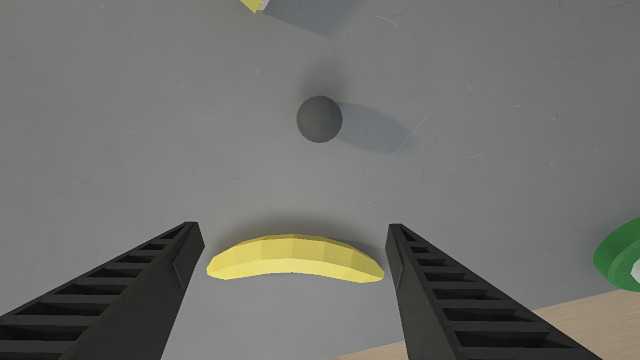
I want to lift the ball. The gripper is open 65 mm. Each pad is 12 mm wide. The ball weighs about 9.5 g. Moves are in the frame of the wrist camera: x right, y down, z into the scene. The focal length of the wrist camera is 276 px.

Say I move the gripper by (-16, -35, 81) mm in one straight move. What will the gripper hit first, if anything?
Nothing

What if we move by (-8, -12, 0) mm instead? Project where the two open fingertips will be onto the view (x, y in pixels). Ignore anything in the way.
(178, 200) and (363, 202)

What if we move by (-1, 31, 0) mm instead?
(198, 322) and (383, 325)

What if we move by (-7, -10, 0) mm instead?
(180, 206) and (365, 207)

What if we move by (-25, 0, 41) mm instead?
(187, 218) and (316, 219)

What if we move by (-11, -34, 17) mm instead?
(193, 143) and (350, 144)

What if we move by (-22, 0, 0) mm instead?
(138, 234) and (322, 236)
